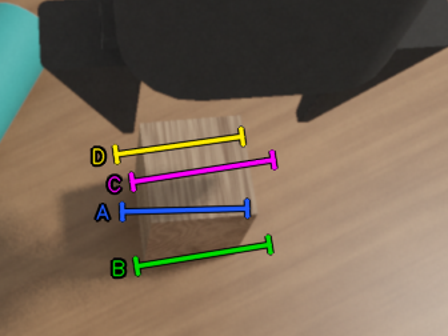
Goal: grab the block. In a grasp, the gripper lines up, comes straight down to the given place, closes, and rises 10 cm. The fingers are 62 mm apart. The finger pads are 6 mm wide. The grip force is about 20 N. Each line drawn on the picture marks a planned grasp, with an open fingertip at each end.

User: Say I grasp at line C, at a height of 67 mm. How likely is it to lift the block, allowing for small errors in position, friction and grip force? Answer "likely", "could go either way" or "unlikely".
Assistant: unlikely
